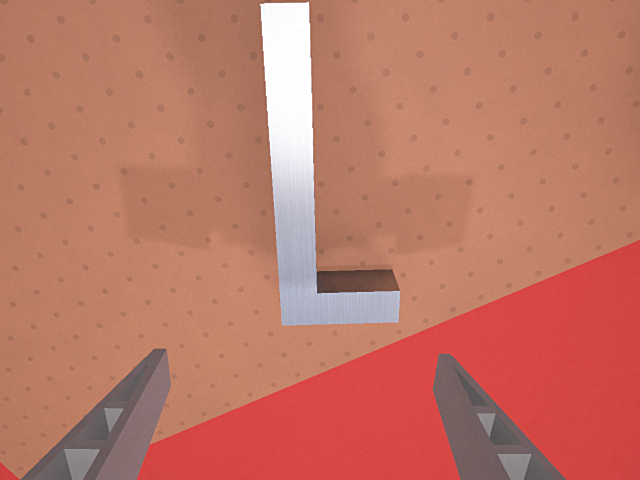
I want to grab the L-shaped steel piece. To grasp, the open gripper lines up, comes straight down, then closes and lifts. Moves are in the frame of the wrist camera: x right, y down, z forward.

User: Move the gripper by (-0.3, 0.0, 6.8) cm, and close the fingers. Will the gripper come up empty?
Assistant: Yes
